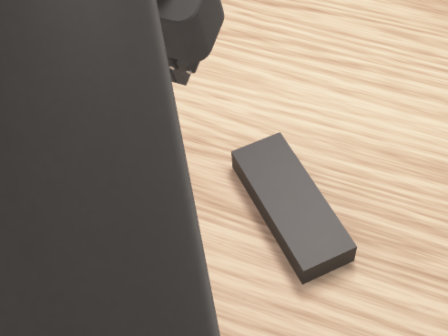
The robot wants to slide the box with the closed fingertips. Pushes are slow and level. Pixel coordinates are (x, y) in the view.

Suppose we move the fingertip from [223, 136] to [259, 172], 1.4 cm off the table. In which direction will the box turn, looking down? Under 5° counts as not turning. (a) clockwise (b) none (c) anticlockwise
b
